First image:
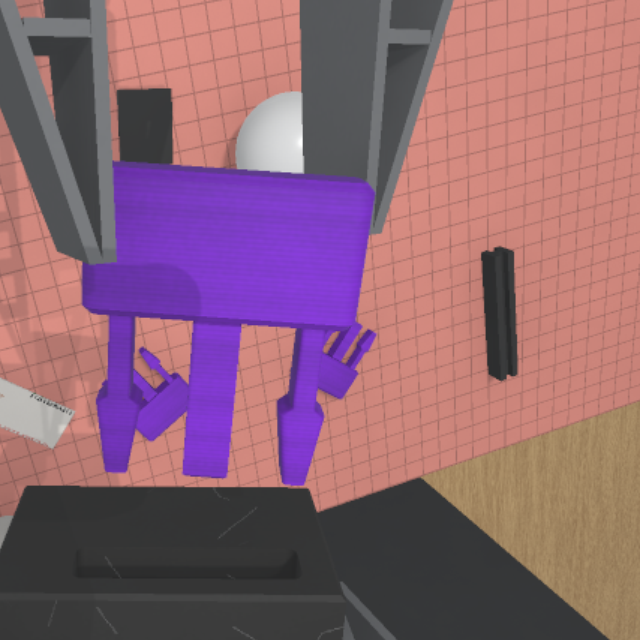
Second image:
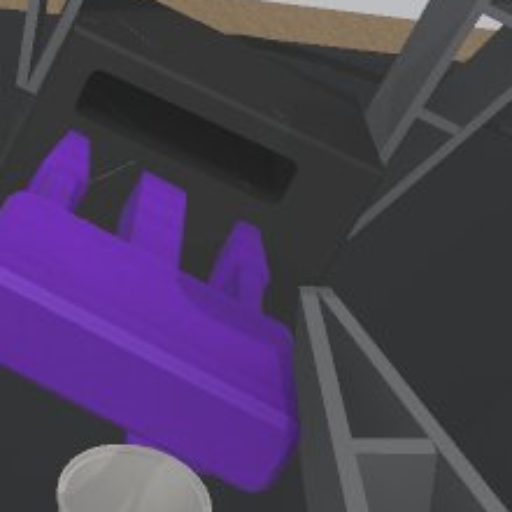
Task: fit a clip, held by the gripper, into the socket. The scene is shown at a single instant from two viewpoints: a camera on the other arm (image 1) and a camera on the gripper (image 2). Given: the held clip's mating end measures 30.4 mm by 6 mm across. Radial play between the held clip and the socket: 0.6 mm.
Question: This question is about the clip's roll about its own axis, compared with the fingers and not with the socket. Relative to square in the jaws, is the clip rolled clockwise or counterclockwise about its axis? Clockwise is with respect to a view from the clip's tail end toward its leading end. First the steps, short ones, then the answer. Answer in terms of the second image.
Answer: Across its leading end, its midline runs from (59, 148) to (248, 249)
Square in the fingers, that would run from (47, 194) to (262, 204)
So it's rolled about 27° clockwise
Final answer: clockwise
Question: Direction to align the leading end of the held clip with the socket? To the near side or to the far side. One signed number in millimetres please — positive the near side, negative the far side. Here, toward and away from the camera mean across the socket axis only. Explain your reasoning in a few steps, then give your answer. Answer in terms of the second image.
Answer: The second image: leading end at (154, 199), socket at (186, 138)
The first image: leading end at (204, 468), socket at (186, 562)
Let g be the gap along the axis, d the offset away from the second image's camera, and s the offset to the right in the second image
s ≈ -4.0 mm
In the second image it looks 7.6 mm out along the axis: 0.4 g + 0.92 d + 0.03 s = 7.6
In the first image it looks 12.8 mm out along the axis: 0.82 g + 0.52 d - 0.25 s = 12.8
Solving: g = 12.5 mm, d = 2.9 mm
Final answer: 2.9
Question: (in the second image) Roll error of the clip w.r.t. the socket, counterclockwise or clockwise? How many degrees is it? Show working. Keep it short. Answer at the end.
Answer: Across its leading end, its midline runs from (59, 148) to (248, 249)
Matched to the socket, that would run from (57, 151) to (250, 246)
So it's rolled about 2° clockwise
Final answer: 2° clockwise
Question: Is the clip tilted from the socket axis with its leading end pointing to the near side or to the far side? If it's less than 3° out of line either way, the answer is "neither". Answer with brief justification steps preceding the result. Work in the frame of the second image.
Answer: If it were straight, the clip would be seen about 27° from end-on
It's seen about 25° from end-on
Its tail end leans 27 - 25 = 2° to the near side, so its leading end points to the far side
Final answer: neither
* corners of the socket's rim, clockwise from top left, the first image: (77, 546), (296, 548), (304, 579), (70, 577)
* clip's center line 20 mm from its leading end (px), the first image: (215, 332)
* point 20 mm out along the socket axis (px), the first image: (188, 433)
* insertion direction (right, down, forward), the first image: [-0.01, 0.94, 0.35]
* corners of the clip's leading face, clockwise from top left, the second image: (70, 129), (260, 230), (237, 267), (48, 168)
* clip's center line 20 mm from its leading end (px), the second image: (141, 277)
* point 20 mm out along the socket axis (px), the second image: (186, 206)
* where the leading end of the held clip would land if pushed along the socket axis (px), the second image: (157, 157)
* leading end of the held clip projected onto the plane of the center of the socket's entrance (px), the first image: (202, 544)
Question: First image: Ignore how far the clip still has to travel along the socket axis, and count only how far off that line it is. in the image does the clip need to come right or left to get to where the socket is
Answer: left
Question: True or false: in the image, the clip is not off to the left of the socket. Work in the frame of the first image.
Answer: True
